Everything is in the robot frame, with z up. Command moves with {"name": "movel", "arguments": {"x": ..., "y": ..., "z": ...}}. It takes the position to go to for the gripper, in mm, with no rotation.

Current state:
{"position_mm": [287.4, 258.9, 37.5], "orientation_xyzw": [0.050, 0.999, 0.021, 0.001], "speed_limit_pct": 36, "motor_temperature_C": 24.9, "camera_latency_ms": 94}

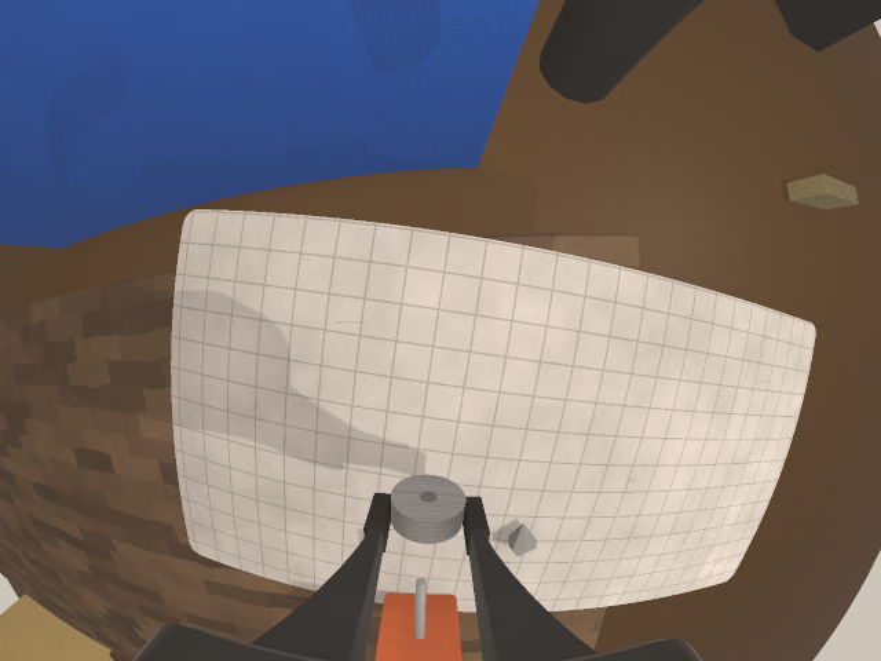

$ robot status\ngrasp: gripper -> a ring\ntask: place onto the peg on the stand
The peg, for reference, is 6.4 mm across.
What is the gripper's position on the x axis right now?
287.4 mm
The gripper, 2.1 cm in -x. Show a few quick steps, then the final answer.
Now at [287.4, 258.9, 37.5]
Move by [-21.0, 0.0, 0.0]
x: 287.4 - 21.0 = 266.4
y: 258.9 + 0.0 = 258.9
z: 37.5 + 0.0 = 37.5
Answer: {"name": "movel", "arguments": {"x": 266.4, "y": 258.9, "z": 37.5}}
